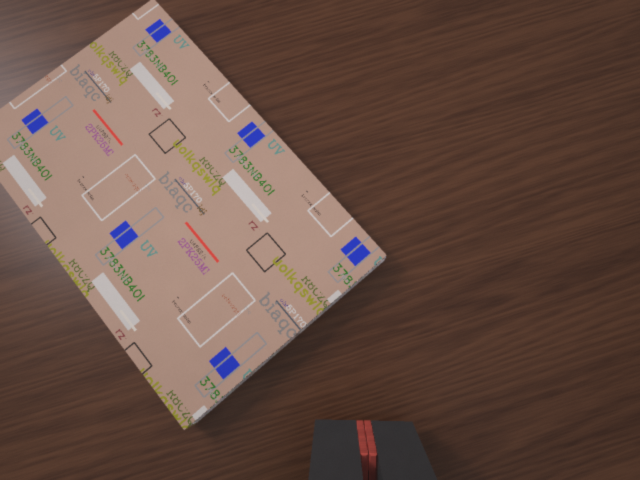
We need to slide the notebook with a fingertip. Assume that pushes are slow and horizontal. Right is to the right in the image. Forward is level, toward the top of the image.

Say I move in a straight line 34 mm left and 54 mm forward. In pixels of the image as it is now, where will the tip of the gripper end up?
[265, 293]

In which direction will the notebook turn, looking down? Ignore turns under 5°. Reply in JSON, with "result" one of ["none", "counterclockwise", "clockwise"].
{"result": "none"}

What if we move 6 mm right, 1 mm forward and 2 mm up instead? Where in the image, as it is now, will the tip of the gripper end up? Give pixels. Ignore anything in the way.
[380, 454]
